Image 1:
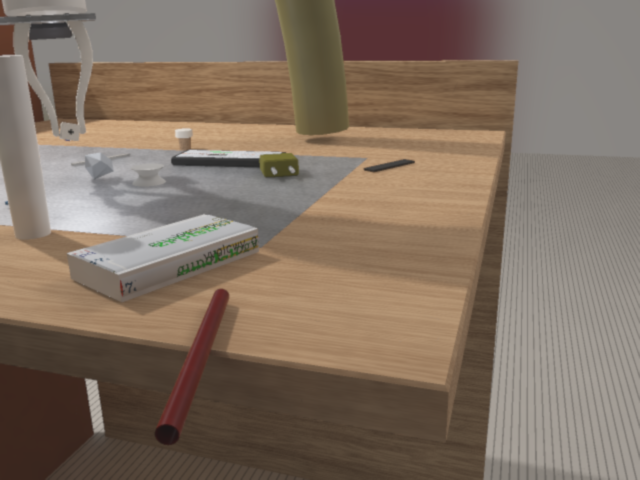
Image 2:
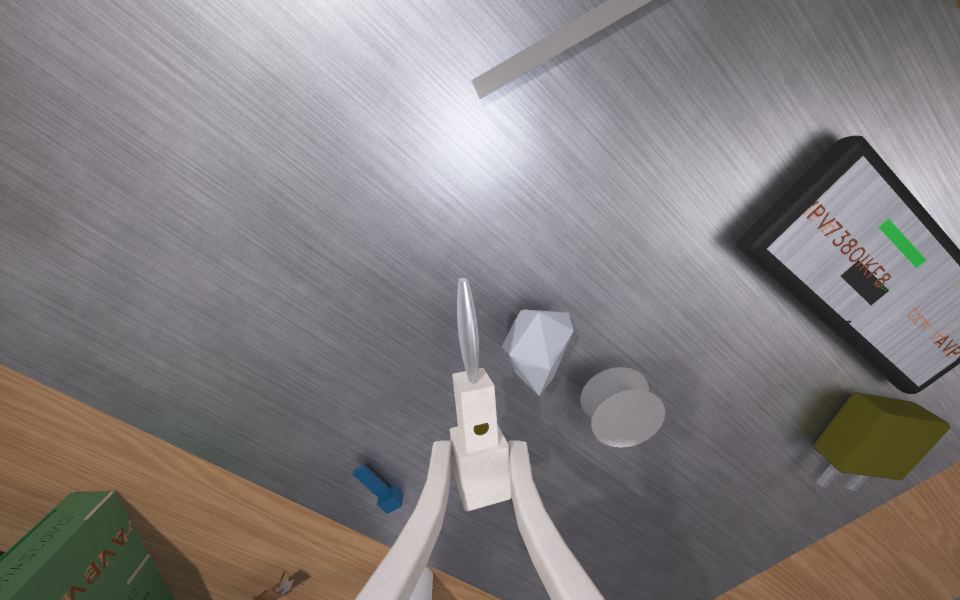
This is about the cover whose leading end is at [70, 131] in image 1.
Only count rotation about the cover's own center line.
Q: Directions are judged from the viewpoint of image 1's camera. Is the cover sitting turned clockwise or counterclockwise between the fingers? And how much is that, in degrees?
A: 15 degrees clockwise
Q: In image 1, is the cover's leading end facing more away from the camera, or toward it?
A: toward
